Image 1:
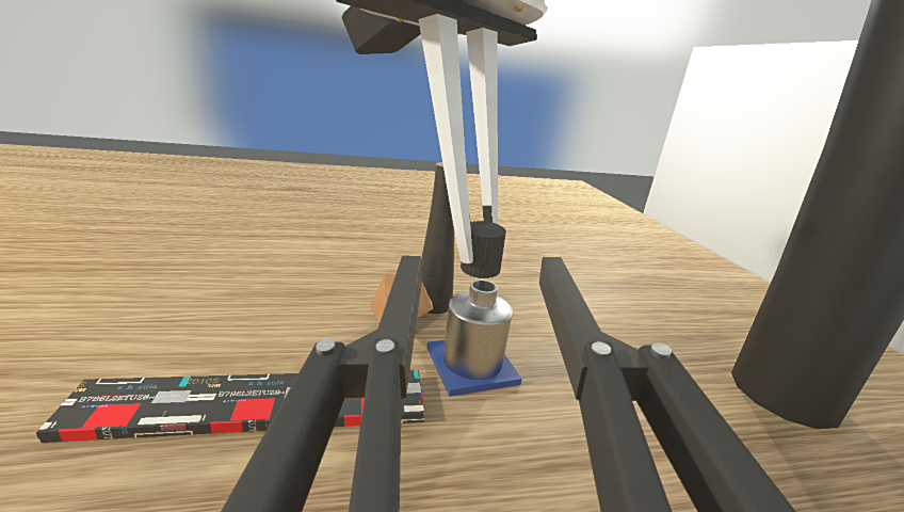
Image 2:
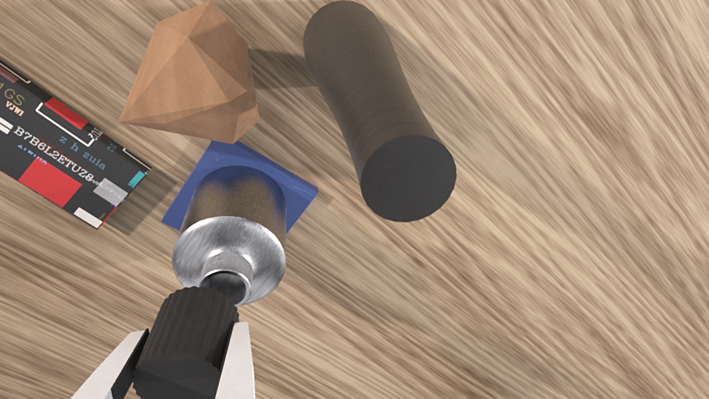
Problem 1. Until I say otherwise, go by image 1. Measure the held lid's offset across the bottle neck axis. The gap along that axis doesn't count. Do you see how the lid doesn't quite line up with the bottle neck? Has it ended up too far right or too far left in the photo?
It's ended up too far left.

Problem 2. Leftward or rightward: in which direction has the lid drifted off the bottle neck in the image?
Leftward

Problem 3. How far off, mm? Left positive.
3.5 mm

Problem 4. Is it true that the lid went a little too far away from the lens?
No

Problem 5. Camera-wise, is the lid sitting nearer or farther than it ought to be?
nearer

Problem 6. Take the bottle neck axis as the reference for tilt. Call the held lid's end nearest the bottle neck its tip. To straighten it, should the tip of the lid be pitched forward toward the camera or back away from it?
The tip should be pitched forward toward the camera.

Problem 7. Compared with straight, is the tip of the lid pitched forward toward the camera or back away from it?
The tip is pitched back away from the camera.

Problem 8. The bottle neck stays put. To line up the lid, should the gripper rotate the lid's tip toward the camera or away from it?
Rotate the tip 3° toward the camera.
